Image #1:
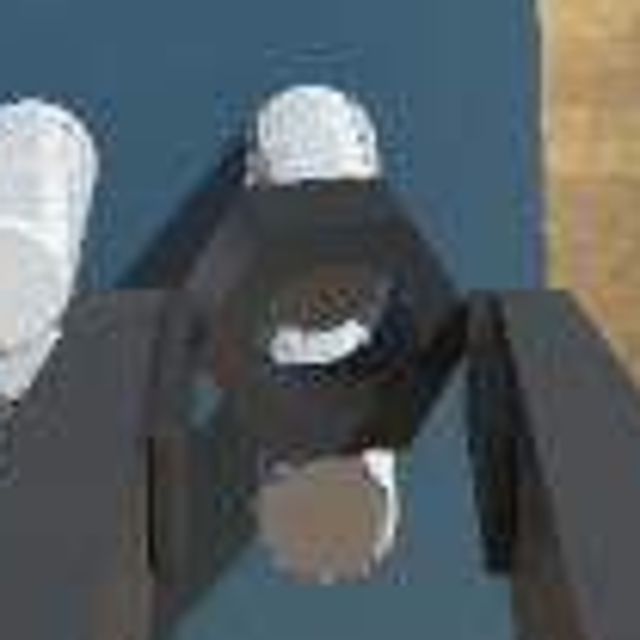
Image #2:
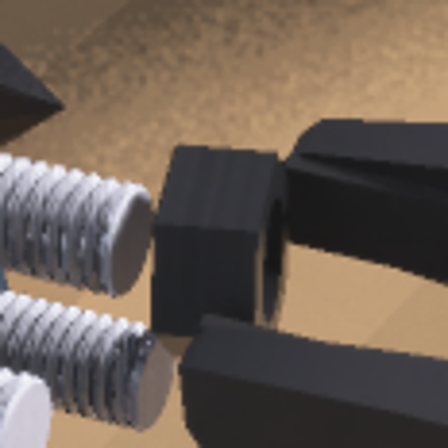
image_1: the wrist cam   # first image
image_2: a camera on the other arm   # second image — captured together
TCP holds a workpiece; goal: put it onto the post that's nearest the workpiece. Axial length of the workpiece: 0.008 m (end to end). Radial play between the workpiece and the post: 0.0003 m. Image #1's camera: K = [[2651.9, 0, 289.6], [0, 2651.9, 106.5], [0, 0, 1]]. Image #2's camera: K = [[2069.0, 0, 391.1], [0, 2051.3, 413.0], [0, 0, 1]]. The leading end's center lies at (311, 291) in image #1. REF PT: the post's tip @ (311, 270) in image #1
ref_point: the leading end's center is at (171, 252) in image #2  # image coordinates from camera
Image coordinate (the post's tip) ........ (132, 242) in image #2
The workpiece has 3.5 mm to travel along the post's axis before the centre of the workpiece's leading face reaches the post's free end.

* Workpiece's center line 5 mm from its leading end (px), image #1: (327, 320)
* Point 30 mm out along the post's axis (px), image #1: (313, 470)
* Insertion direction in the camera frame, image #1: [0.01, -0.32, 0.95]
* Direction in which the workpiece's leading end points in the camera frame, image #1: [-0.19, -0.31, 0.93]
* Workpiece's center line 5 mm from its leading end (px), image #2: (231, 257)
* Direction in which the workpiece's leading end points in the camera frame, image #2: [-0.99, -0.09, 0.09]
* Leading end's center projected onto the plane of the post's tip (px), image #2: (132, 243)
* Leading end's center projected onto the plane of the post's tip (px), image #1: (311, 270)
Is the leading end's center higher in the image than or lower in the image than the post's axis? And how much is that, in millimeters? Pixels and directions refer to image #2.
0.0 mm
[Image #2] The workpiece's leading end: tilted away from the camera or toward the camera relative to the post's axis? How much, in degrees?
Toward, 7°
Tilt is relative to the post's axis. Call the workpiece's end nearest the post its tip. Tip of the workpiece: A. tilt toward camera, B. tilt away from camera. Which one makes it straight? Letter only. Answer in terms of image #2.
B
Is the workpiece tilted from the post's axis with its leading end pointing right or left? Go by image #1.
Left
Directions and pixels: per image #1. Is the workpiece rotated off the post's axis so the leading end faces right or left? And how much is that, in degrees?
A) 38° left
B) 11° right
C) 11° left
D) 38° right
C
